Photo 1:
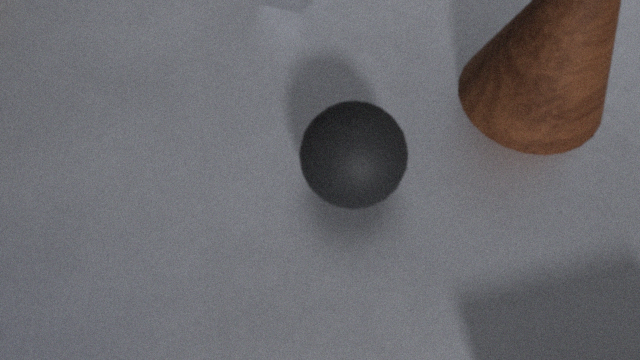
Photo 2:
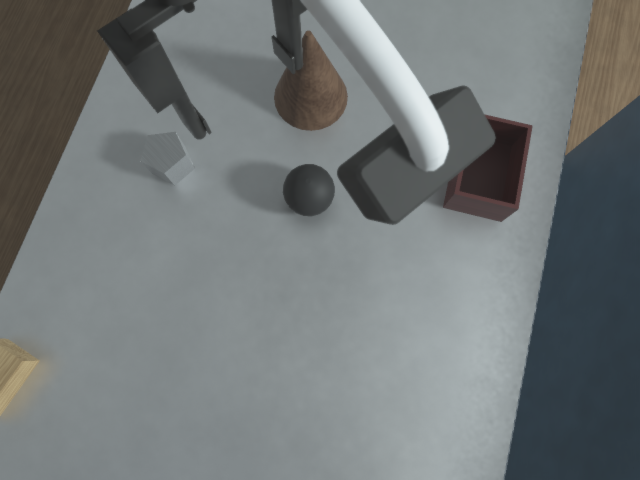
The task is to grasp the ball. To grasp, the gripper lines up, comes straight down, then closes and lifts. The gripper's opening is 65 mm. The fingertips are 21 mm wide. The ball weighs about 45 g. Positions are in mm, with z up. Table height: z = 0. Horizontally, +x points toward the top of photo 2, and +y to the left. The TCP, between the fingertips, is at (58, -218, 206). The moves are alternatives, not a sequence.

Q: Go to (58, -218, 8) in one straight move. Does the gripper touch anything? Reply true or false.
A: true

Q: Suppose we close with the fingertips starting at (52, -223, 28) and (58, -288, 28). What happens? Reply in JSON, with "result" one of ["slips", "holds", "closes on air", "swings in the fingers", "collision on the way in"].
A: {"result": "holds"}

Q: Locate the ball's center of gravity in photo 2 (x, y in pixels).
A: (308, 190)

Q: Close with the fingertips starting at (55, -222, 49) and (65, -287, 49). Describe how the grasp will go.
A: It slips out of the fingers as they lift.

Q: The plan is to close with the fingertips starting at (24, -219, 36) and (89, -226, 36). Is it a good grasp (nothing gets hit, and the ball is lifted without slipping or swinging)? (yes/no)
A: no

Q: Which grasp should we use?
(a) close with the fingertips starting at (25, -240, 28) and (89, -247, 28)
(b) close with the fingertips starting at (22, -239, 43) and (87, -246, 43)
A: (a)

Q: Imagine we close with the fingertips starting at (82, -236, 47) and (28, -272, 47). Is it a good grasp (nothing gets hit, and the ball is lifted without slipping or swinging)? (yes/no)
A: no

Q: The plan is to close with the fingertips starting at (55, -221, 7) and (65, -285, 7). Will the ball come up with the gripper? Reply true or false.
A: true

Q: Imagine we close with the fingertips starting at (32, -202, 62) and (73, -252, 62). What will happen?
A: The fingers miss it, and close on air.

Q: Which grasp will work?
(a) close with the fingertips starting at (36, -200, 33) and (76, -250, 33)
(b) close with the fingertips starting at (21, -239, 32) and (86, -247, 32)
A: (b)
